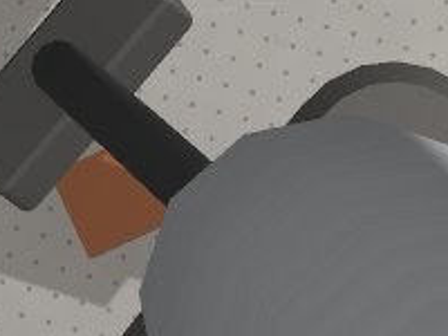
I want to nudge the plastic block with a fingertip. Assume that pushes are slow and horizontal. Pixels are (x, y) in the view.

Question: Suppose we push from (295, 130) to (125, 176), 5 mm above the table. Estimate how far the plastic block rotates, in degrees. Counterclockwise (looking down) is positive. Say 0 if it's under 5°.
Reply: 27
